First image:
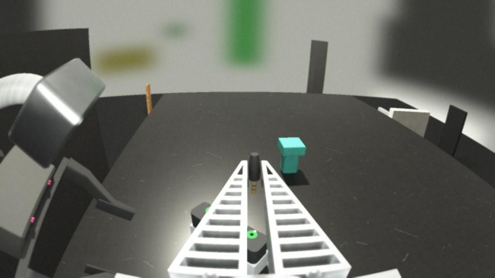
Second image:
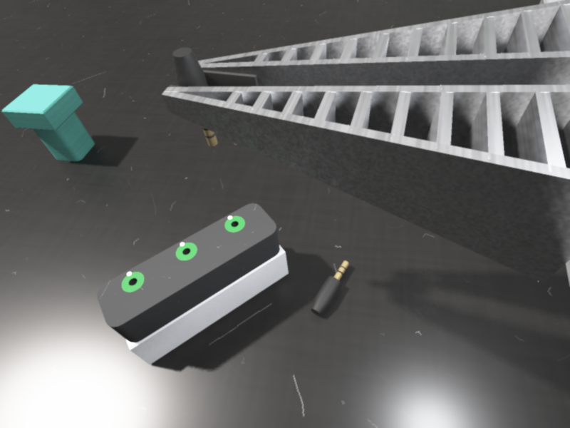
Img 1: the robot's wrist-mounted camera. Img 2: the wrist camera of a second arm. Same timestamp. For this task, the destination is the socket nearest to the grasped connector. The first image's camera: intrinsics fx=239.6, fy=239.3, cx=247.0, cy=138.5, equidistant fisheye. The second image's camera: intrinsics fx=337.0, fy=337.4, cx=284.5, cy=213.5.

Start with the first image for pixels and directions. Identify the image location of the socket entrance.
(251, 234)

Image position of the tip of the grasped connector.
(253, 193)

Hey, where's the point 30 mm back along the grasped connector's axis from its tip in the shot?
(254, 159)

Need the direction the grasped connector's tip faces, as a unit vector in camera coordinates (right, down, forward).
[0.00, 0.91, 0.41]

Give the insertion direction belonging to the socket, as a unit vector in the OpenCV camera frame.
[-0.04, 0.91, 0.42]

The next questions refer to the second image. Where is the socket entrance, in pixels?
(234, 224)

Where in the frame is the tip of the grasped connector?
(213, 144)

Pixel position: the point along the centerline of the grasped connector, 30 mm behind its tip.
(187, 67)

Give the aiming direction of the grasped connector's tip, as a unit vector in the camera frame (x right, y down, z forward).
[0.09, 0.61, 0.79]

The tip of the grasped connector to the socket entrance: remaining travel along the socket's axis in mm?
49.9 mm

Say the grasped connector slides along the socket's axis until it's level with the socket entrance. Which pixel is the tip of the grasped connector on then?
(238, 226)

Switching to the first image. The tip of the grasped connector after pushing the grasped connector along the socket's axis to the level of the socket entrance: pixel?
(251, 236)

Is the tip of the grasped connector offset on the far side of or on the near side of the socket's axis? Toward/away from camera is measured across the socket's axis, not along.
Near side

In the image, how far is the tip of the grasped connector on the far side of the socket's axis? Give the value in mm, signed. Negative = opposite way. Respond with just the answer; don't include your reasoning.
-2.3

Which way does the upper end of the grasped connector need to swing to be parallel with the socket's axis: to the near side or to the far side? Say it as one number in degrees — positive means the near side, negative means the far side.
0

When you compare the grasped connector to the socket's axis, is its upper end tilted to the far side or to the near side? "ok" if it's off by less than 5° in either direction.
ok

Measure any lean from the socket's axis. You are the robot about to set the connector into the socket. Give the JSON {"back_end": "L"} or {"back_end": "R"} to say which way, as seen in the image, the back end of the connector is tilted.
{"back_end": "L"}

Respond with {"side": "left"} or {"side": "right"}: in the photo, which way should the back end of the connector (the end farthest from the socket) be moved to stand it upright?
{"side": "right"}

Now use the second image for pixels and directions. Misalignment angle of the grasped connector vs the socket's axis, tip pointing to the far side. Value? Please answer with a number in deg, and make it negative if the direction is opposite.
2

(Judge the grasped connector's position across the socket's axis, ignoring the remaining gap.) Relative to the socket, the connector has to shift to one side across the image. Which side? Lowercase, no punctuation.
left

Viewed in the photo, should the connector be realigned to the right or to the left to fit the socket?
Left
